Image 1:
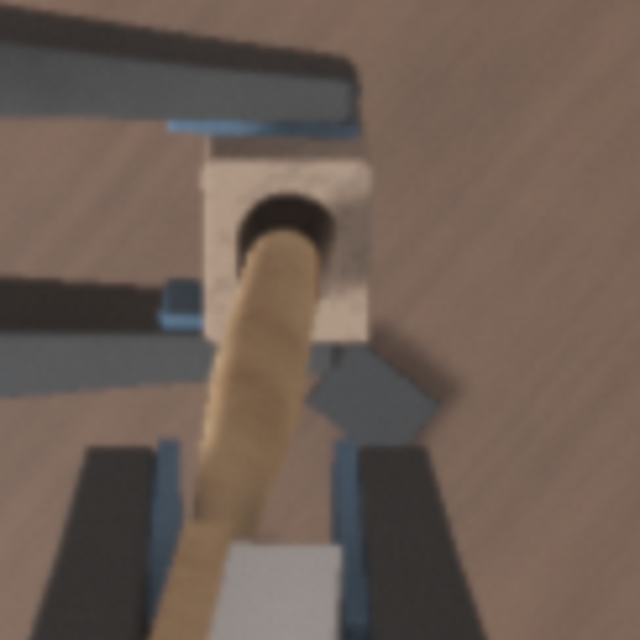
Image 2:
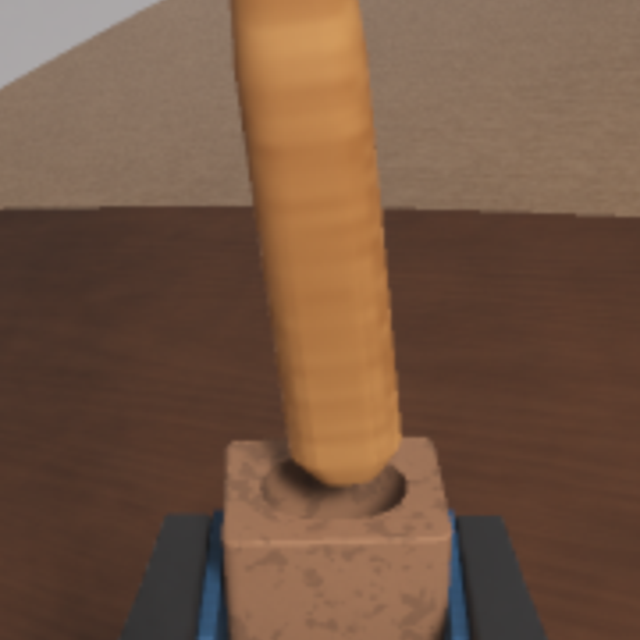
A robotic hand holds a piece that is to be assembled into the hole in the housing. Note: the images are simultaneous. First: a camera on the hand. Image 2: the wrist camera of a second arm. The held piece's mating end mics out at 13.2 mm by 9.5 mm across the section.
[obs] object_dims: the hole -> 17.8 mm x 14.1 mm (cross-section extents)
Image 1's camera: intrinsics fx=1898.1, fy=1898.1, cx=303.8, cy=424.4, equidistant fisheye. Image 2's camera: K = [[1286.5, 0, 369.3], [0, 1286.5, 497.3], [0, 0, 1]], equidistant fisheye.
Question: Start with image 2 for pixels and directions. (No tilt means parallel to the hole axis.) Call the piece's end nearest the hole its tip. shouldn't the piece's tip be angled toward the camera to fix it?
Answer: yes
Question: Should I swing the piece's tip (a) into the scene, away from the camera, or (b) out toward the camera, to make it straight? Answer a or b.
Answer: b
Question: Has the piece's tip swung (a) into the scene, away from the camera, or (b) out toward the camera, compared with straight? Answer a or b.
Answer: a
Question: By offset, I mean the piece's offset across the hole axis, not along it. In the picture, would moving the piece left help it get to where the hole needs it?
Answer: Yes
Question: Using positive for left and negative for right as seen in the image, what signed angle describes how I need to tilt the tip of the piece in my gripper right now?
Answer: 6°
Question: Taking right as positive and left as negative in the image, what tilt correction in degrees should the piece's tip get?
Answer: -6°
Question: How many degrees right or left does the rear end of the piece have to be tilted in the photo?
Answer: 6° right.
